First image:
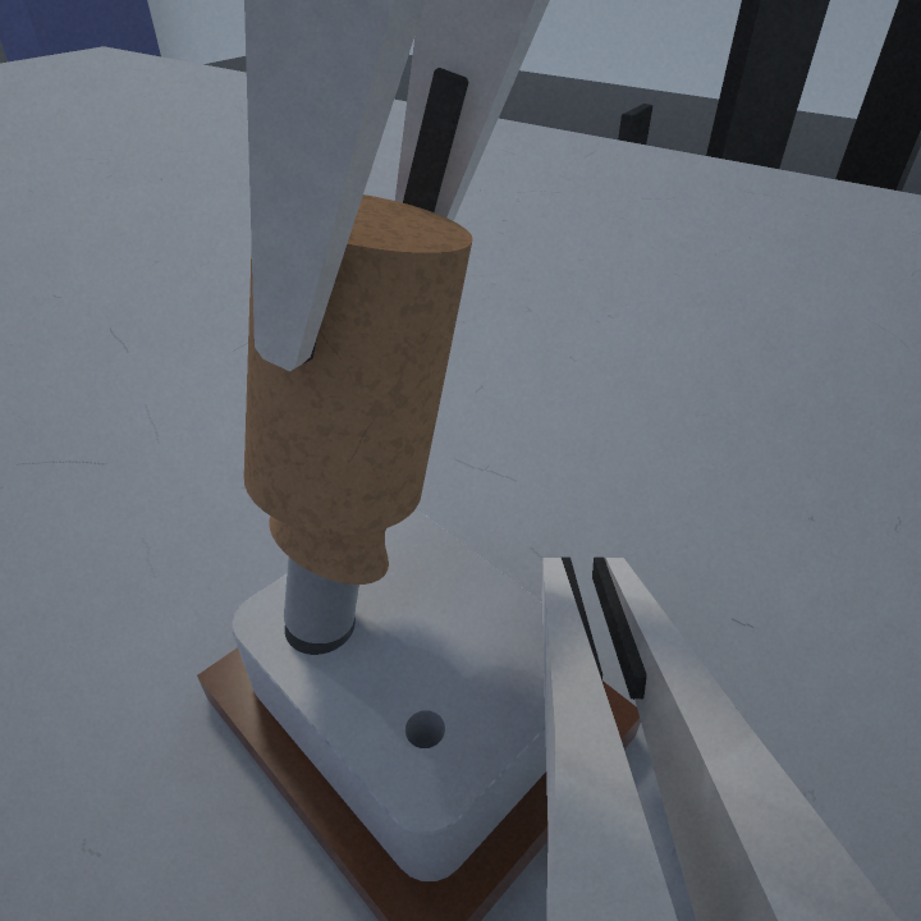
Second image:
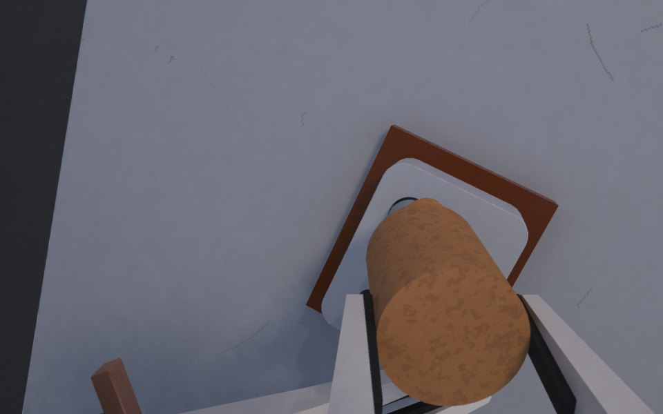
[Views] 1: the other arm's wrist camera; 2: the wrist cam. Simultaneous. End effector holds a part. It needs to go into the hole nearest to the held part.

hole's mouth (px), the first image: (320, 624)
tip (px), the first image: (319, 618)
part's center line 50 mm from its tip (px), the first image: (344, 400)
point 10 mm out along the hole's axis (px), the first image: (313, 593)
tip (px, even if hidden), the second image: (408, 219)
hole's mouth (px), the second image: (409, 218)
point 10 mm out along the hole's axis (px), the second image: (406, 224)
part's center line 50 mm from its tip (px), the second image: (431, 281)
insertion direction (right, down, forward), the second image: [0.22, -0.16, 0.96]
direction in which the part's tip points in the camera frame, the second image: [0.01, -0.28, 0.96]
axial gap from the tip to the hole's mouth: 2 mm
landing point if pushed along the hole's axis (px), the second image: (409, 218)
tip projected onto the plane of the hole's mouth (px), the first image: (320, 624)
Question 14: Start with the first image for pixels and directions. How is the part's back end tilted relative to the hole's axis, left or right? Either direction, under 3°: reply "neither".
right
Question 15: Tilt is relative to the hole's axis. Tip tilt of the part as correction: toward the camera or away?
As correction, the tip should be tilted 5° away from the camera.
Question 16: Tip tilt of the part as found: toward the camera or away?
As found, the tip is tilted 5° toward the camera.
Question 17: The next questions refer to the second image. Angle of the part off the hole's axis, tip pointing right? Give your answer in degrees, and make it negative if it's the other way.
-12
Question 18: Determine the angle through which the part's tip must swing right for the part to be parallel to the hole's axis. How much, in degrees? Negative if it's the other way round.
12
